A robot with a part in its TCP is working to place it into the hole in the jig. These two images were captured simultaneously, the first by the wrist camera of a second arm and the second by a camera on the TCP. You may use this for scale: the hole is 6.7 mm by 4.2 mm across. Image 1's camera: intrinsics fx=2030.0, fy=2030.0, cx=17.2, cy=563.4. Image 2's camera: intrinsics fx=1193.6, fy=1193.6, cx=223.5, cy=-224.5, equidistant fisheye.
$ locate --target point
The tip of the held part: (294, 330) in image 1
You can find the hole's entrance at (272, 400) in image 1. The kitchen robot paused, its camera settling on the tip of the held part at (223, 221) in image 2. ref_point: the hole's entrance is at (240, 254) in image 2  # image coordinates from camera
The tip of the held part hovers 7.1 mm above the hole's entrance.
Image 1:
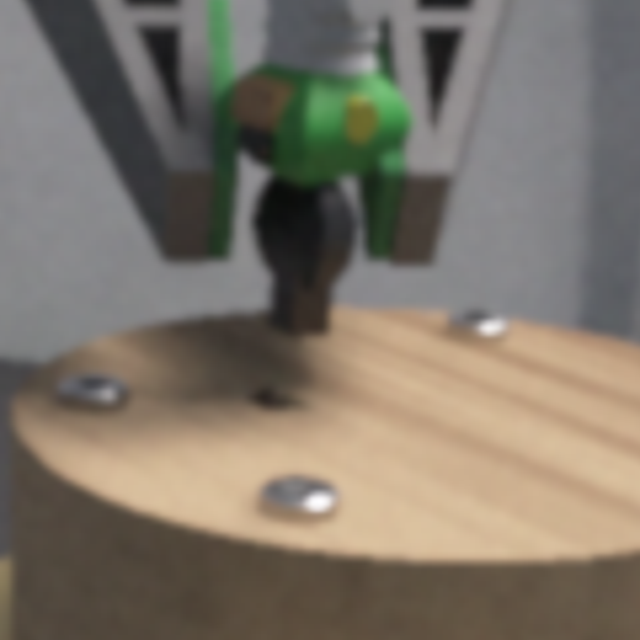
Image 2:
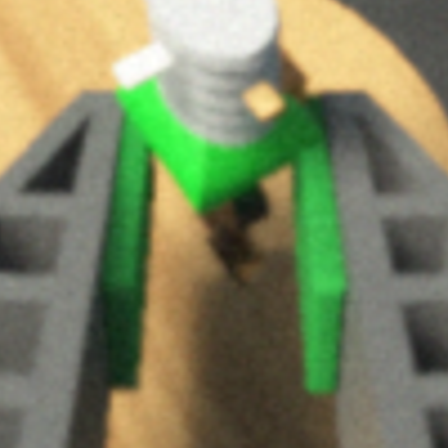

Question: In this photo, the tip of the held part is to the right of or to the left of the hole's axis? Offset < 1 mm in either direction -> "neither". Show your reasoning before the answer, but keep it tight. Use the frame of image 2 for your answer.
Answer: Lower end at (223, 221), hole at (240, 254)
Gap along the axis ≈ 7.1 mm
Pushed straight in, it lands at (223, 249)
Its miss has a component of 16.9 px left
Scale that way ≈ 10.0 px/mm
Offset = 16.9 / 10.0 = 1.7 mm
Answer: Left
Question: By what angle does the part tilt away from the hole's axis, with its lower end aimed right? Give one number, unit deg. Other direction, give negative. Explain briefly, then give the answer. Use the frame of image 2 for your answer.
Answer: Lower end at (223, 221)
30 mm back along its center line: (214, 47)
If it were straight, that would be at (223, 59)
The difference has a component of 8.5 px left
At about 13.41 px/mm, that's 8.5 / 13.41 = 0.6 mm
Its top leans asin(0.6 / 30) = 1° that way, so its lower end points right
Answer: 1
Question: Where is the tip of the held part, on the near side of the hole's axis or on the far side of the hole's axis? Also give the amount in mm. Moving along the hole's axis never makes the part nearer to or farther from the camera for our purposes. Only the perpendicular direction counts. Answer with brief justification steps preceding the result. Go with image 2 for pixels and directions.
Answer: Image 2: lower end at (223, 221), hole at (240, 254)
Image 1: lower end at (294, 330), hole at (272, 400)
Let g be the gap along the axis, d the offset away from image 2's camera, and s the offset to the right in image 2
s ≈ -1.7 mm
In image 2 it looks 3.1 mm out along the axis: 0.38 g + 0.93 d + 0.02 s = 3.1
In image 1 it looks 6.6 mm out along the axis: 0.95 g - 0.31 d - 0.03 s = 6.6
Solving: g = 7.1 mm, d = 0.5 mm
Answer: 0.5 mm to the far side
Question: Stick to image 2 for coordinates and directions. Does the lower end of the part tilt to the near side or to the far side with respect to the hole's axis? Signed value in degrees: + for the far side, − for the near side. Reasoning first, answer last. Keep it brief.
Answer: Lower end at (223, 221)
30 mm back along its center line: (214, 47)
If it were straight, that would be at (223, 59)
The difference has a component of 11.9 px to the far side
At about 11.29 px/mm, that's 11.9 / 11.29 = 1.1 mm
Its top leans asin(1.1 / 30) = 2° that way, so its lower end points to the near side
Answer: -2
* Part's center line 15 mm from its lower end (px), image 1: (308, 170)
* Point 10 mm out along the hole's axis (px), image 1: (277, 298)
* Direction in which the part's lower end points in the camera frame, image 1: [-0.02, 0.91, 0.42]
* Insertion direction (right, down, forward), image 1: [0.00, 0.92, 0.39]
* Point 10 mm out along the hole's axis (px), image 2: (241, 214)
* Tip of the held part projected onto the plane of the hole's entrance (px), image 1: (290, 402)
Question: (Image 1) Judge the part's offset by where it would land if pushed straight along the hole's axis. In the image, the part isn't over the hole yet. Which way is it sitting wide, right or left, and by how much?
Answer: Right, 1.7 mm
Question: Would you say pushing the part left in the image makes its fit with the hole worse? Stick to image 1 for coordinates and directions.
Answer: No
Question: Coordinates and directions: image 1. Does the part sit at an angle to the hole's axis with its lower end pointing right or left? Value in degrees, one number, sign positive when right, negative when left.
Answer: -1
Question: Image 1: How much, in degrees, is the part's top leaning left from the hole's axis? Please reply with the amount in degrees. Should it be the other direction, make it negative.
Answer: -1
